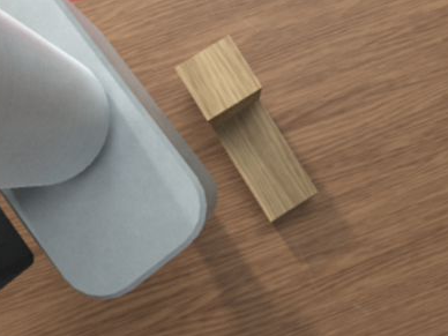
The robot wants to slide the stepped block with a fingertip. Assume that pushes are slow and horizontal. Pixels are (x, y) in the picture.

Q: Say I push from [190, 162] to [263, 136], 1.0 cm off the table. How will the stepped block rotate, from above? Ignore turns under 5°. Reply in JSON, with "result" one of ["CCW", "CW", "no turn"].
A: {"result": "CCW"}
